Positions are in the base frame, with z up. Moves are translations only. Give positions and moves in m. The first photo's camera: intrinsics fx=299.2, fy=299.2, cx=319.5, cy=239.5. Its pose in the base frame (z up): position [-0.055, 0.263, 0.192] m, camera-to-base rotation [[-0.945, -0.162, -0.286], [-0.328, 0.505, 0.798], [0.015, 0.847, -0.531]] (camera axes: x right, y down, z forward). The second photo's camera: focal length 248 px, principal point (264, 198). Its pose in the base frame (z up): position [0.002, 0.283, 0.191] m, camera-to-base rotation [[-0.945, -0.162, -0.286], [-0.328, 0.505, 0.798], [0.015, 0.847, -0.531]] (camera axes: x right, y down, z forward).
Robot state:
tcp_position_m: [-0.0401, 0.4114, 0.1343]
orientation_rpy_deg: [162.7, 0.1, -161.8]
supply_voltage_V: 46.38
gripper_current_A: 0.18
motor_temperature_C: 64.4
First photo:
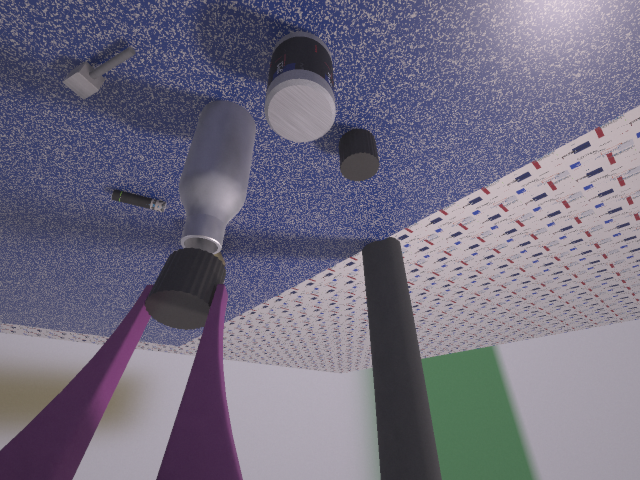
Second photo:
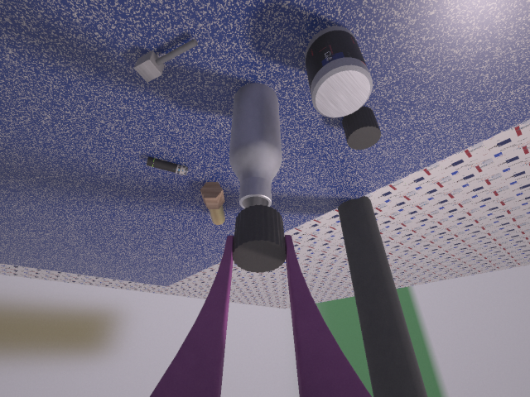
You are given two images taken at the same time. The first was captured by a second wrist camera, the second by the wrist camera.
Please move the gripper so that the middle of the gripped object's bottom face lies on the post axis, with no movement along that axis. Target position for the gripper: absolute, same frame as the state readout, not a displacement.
[-0.0391, 0.4165, 0.1343]

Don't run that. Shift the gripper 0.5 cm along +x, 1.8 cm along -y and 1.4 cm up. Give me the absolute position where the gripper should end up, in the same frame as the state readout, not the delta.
[-0.0351, 0.3934, 0.1483]

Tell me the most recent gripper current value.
0.18 A
